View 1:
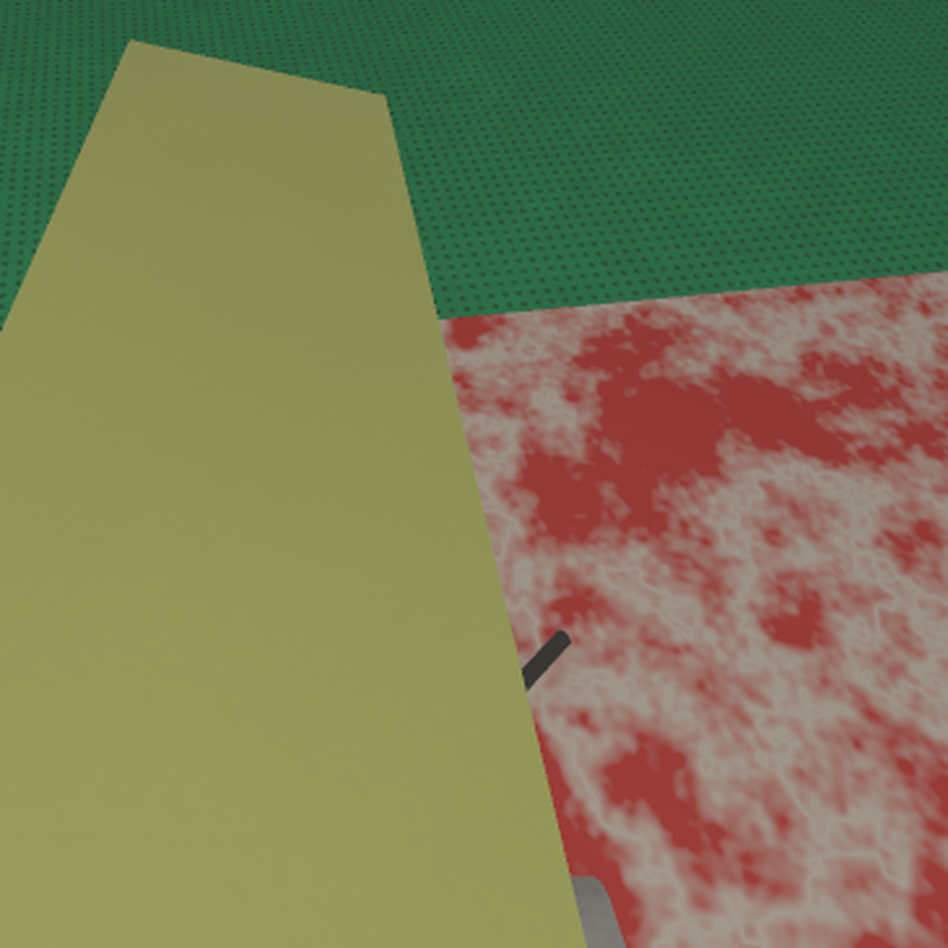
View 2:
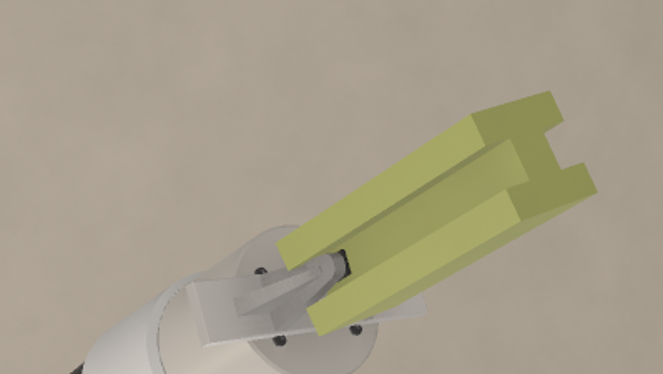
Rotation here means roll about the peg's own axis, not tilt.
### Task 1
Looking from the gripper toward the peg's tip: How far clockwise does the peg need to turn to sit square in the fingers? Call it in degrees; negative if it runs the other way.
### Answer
-11
